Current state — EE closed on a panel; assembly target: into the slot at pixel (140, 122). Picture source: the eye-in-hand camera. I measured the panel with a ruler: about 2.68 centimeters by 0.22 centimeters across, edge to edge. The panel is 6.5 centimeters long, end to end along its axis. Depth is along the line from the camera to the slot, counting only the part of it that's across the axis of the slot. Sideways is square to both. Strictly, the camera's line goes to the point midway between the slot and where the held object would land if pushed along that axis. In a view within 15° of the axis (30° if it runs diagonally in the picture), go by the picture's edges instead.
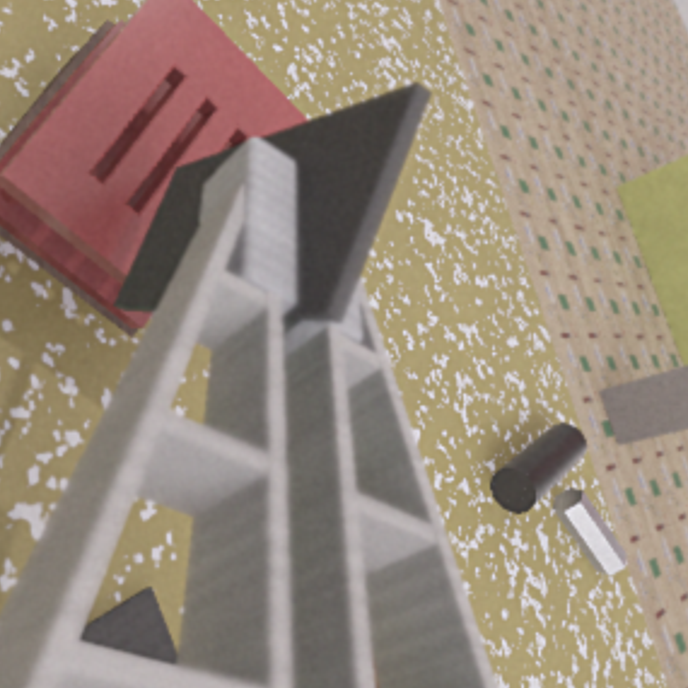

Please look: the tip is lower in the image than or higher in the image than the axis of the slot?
Lower
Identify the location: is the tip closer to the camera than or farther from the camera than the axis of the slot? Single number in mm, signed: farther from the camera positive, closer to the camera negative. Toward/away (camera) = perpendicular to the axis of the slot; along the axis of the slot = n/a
-11.4
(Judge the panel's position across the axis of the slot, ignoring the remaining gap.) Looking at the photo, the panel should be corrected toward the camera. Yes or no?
No
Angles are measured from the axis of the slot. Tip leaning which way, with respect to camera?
Away from the camera.
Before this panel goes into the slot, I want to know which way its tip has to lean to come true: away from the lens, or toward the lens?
Toward the lens
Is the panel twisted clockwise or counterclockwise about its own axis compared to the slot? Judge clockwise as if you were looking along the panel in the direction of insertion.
Counterclockwise
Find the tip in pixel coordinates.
(150,237)
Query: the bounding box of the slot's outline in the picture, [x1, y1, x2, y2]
[91, 65, 186, 183]
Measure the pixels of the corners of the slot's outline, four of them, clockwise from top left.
(175,65), (186,76), (103,183), (91,172)
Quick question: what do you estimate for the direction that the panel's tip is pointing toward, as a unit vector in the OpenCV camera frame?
[-0.49, 0.00, 0.87]
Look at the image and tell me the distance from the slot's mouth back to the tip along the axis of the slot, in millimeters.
10.1 mm
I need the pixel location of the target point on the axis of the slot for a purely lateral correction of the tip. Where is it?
(161,110)
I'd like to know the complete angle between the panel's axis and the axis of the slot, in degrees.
2°
